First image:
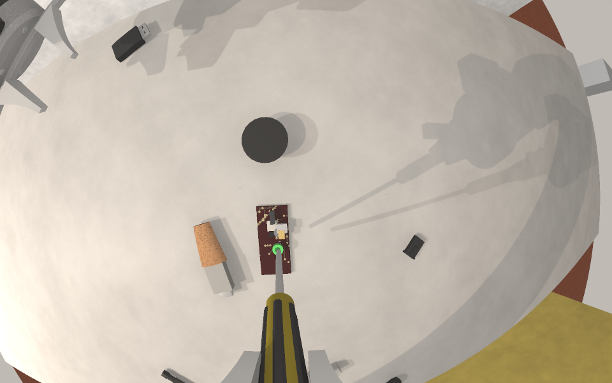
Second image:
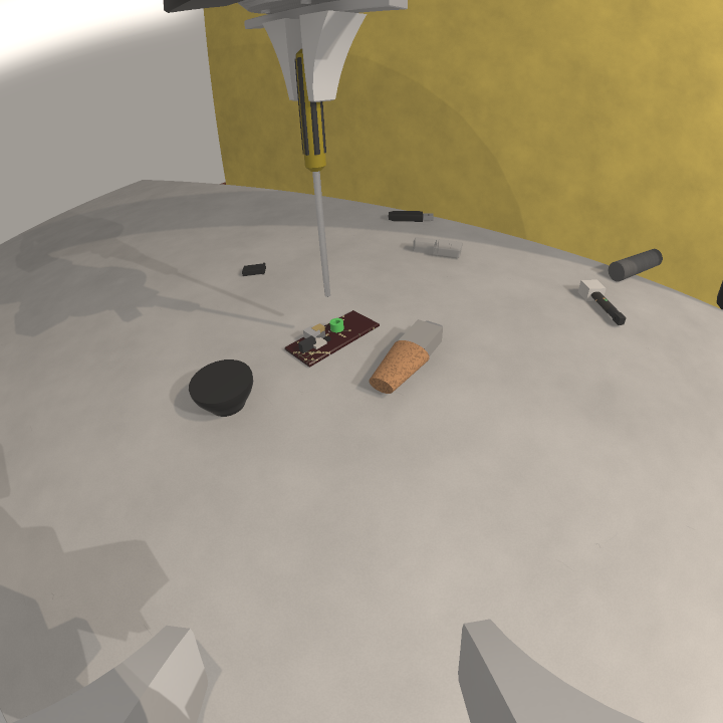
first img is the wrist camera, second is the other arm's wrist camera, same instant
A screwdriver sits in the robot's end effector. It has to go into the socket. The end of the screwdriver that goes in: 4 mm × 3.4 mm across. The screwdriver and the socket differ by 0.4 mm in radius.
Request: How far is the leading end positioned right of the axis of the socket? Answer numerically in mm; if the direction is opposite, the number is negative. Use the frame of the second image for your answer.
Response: -4.0
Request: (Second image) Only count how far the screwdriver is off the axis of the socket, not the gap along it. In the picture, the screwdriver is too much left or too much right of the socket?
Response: Too much left
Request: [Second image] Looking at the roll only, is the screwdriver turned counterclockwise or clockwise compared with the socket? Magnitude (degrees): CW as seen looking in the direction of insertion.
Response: Can't tell exactly from this view: somewhere between 42.0 degrees clockwise and 7.0 degrees counterclockwise. I'd look again from closer, or from another side.
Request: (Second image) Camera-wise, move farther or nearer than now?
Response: Farther
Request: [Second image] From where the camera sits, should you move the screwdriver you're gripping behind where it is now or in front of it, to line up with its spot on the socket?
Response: Behind
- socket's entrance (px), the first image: [277, 249]
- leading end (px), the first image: [278, 251]
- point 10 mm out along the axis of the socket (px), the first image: [277, 253]
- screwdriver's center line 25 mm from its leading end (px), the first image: [278, 262]
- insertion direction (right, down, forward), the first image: [-0.12, -0.02, 0.99]
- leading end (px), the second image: [327, 295]
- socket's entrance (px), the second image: [336, 321]
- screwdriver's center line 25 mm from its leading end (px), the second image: [324, 259]
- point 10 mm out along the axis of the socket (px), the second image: [335, 308]
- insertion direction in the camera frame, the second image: [0.04, 0.78, 0.62]
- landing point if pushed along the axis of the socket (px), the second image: [330, 323]
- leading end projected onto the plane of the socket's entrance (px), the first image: [278, 244]
